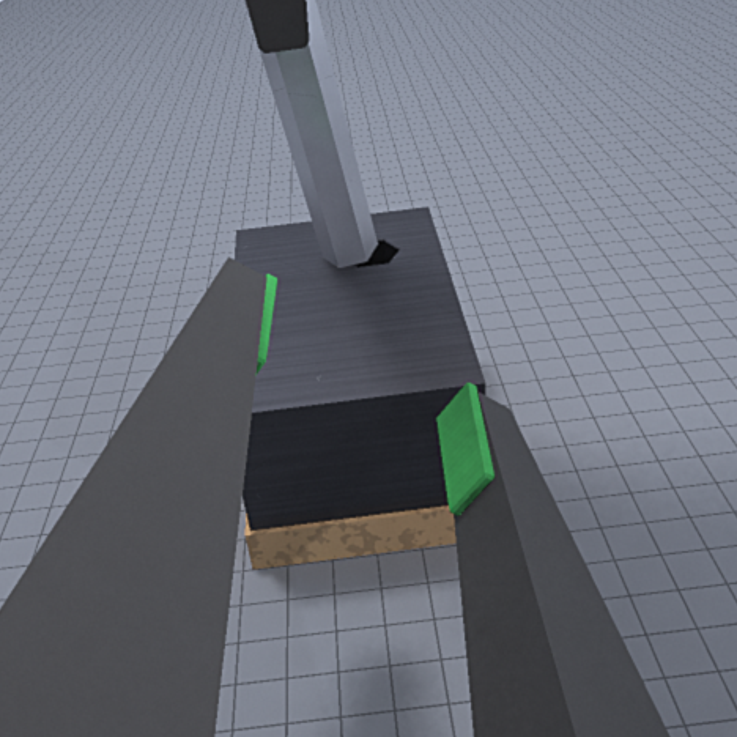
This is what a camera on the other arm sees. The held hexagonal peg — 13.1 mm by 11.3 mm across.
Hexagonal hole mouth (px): (370, 252)
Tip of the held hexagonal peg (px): (350, 250)
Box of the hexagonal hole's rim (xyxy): [343, 239, 398, 266]
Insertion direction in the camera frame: [0.09, 0.83, 0.56]
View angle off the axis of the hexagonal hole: 60°
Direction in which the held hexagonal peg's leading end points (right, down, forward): [0.22, 0.75, 0.63]
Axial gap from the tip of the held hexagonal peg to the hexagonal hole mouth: 1 mm
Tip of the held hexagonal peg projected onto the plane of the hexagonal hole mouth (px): (350, 254)
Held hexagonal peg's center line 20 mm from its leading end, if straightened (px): (341, 171)
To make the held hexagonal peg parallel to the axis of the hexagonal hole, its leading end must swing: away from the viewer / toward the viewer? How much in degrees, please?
6° toward
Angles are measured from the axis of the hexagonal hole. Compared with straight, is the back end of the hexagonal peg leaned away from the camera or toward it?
Toward the camera
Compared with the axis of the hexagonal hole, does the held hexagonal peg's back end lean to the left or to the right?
Left
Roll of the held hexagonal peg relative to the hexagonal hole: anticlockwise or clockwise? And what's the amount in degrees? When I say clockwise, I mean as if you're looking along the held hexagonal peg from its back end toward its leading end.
1° anticlockwise
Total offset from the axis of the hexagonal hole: 5 mm
